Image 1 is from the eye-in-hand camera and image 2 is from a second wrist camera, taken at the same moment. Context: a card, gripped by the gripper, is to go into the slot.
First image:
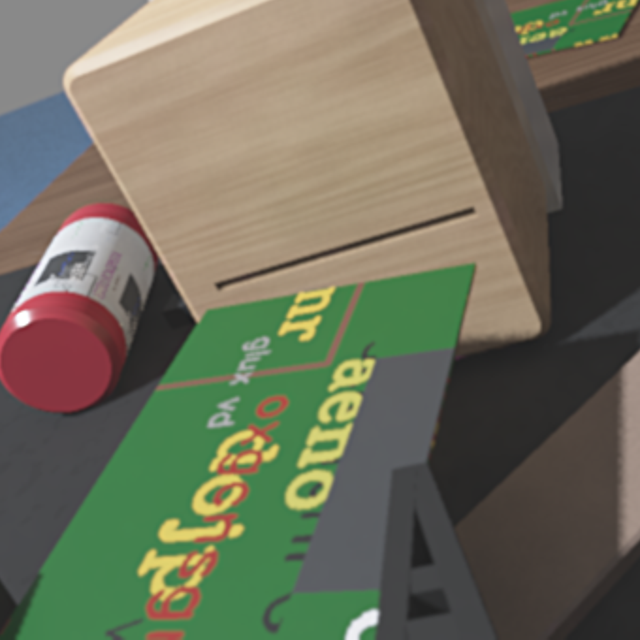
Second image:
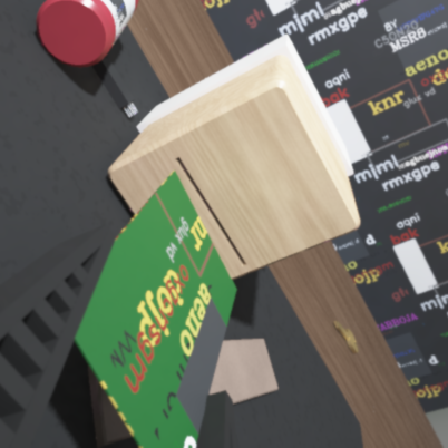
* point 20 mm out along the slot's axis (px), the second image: (203, 240)
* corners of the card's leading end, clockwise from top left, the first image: (213, 307), (467, 263), (469, 267), (215, 311)
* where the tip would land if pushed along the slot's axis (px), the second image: (210, 216)
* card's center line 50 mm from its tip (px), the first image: (239, 494)
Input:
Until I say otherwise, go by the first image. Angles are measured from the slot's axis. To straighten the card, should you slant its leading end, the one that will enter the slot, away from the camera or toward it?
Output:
away
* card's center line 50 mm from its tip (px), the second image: (168, 310)
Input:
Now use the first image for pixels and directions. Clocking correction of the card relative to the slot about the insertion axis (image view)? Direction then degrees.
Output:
CCW 3 deg
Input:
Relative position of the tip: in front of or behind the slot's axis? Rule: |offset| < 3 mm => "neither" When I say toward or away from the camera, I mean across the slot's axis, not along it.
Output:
neither
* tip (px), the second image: (205, 231)
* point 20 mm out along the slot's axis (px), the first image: (319, 310)
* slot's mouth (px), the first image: (339, 251)
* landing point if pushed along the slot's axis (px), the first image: (345, 255)
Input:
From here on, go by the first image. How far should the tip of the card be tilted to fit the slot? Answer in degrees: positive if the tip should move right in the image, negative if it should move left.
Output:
-4°
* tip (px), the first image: (334, 288)
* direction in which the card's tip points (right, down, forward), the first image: [0.25, -0.48, 0.84]
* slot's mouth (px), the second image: (212, 213)
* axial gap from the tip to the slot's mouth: 11.8 mm
